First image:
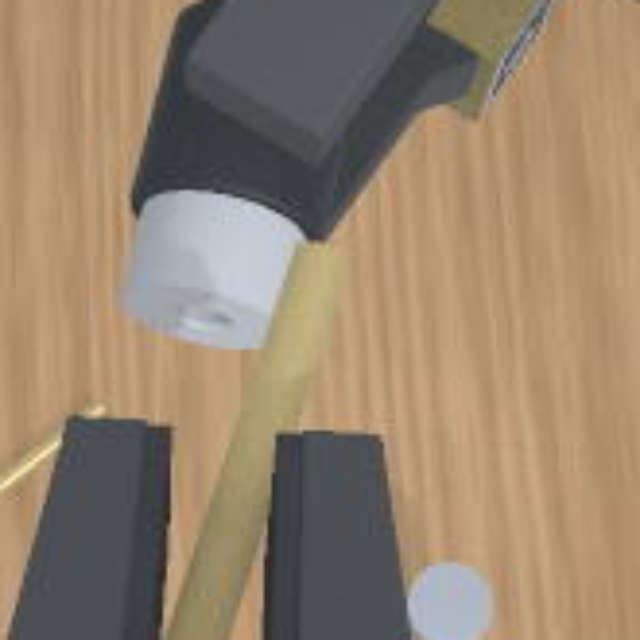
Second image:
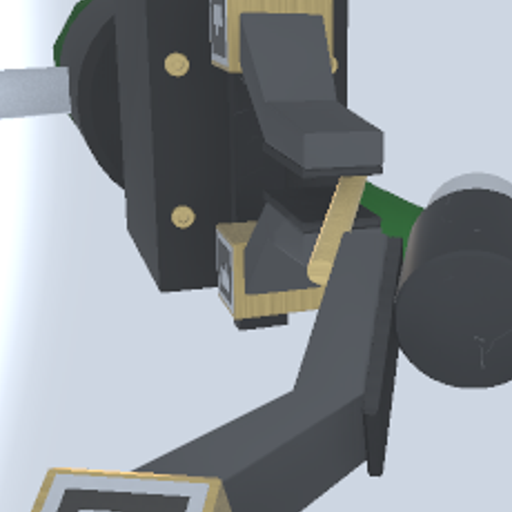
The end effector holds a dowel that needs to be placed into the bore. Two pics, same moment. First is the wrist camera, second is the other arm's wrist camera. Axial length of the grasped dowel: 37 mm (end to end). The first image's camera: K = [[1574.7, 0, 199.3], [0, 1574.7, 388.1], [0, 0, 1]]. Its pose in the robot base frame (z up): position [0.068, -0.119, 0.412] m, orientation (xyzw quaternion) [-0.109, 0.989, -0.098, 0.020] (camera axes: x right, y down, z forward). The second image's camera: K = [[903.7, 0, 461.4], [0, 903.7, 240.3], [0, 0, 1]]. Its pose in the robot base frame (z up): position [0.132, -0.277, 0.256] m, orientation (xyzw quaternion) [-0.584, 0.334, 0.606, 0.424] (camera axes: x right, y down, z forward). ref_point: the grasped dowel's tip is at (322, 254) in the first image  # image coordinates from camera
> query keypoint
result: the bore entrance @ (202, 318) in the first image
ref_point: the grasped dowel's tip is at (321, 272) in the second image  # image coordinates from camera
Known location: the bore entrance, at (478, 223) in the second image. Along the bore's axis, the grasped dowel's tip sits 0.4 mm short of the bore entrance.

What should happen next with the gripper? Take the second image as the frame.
Tilt the dowel's back end 5° away from the camera, pivoting on its leading end. Shift the dowel 21.2 mm right and 14.5 mm towards the camera. Then push it straight in.
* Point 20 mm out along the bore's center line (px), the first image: (154, 520)
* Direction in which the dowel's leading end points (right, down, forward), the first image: [0.31, -0.91, 0.26]
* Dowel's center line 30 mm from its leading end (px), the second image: (351, 184)
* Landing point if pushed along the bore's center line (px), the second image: (321, 273)
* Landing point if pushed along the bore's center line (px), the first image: (323, 250)
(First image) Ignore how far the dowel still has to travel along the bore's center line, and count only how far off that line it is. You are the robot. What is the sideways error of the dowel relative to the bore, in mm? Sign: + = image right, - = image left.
+8.9 mm
